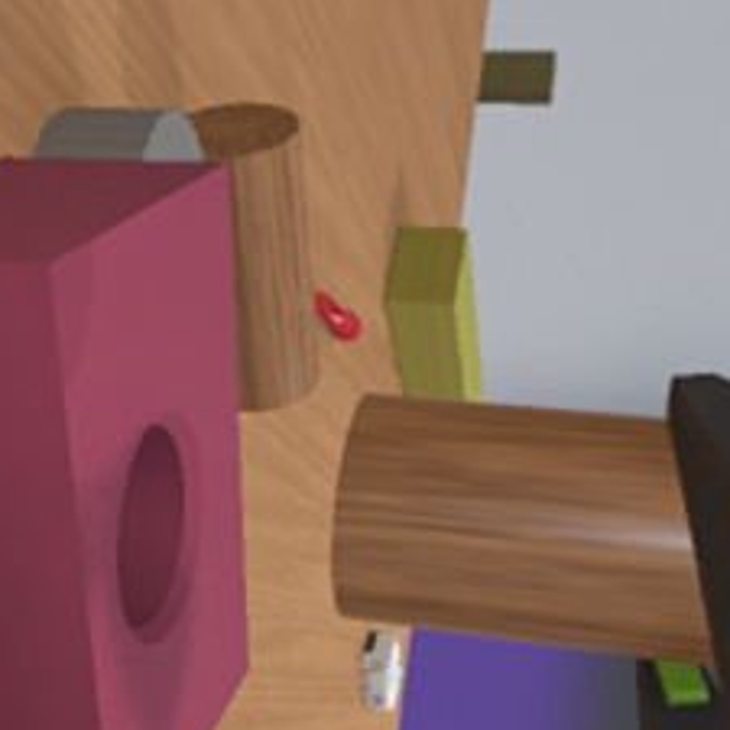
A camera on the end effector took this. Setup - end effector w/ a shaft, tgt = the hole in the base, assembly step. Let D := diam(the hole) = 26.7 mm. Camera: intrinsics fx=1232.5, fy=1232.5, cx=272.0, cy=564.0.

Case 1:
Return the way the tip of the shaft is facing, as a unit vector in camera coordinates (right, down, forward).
[-0.96, -0.12, 0.26]
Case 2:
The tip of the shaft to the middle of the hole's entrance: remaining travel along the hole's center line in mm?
28 mm
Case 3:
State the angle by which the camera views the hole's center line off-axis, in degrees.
70
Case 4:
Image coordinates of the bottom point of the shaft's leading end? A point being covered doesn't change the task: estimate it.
(345, 617)
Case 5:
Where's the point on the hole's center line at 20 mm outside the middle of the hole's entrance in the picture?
(312, 544)
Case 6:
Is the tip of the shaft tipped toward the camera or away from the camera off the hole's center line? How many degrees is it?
0°
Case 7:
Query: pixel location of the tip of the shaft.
(358, 506)
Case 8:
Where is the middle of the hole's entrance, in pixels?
(163, 528)
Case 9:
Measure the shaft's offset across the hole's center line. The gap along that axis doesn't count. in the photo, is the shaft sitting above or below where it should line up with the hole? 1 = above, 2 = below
1
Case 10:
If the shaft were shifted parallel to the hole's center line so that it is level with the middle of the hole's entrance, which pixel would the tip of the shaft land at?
(137, 484)
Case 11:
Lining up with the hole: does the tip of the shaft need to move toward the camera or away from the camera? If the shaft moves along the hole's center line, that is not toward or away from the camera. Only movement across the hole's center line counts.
Away
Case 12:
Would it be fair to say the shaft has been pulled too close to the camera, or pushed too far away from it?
pulled
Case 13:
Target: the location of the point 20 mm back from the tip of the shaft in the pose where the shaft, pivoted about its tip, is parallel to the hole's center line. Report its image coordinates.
(533, 523)
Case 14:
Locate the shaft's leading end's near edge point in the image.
(334, 501)
